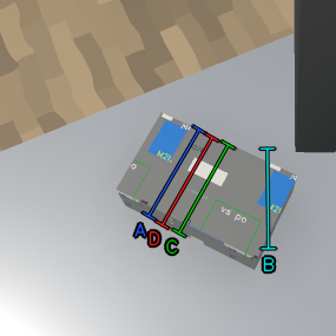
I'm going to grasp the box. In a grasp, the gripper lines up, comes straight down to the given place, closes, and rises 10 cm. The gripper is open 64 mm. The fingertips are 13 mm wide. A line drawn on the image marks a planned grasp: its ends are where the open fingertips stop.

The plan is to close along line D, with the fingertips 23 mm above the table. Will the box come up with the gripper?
Yes.
